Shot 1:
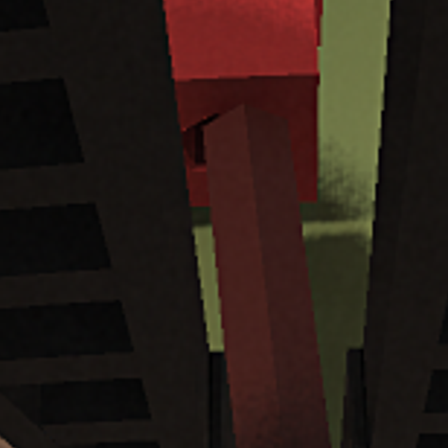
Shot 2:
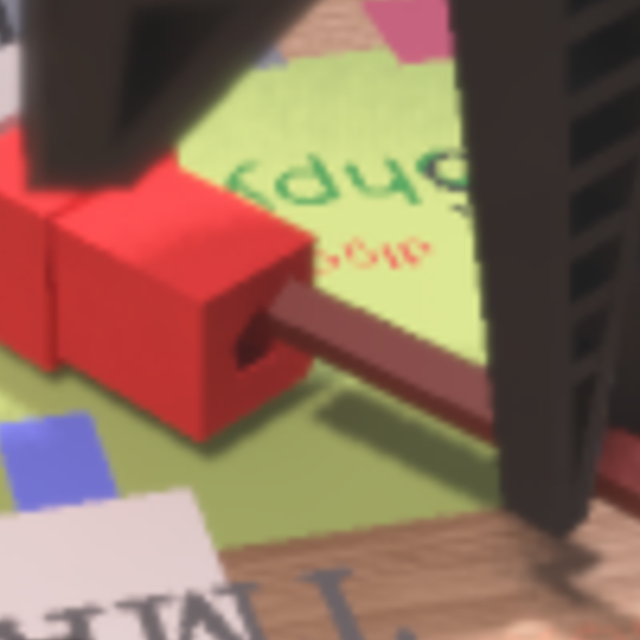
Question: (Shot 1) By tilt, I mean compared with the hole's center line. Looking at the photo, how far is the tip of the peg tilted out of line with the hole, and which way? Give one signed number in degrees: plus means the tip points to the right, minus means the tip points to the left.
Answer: -4°
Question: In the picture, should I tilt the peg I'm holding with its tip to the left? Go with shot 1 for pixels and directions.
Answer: No
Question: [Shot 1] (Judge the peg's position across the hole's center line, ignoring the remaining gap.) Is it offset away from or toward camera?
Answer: Toward
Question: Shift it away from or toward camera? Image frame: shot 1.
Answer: Away
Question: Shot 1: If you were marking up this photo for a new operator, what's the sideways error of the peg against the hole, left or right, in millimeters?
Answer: Right, 3.2 mm
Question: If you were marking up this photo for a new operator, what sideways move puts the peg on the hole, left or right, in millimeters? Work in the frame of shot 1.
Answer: Left, 3.2 mm
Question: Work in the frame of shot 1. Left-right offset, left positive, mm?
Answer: -3.2 mm
